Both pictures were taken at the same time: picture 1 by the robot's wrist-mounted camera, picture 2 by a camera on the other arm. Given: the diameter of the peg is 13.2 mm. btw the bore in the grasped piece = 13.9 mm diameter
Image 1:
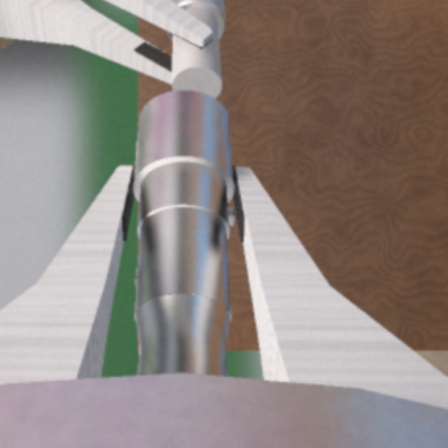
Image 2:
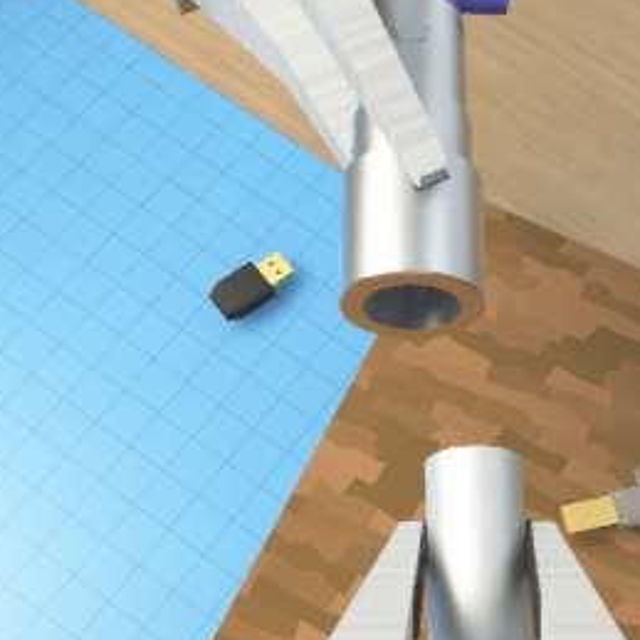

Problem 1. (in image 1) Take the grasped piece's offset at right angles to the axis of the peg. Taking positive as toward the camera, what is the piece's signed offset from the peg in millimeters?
+8.0 mm
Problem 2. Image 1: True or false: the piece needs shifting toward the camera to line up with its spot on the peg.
False
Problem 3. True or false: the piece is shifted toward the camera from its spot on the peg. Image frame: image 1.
True
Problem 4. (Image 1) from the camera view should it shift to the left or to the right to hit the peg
to the right
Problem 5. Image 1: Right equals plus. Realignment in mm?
3.2 mm
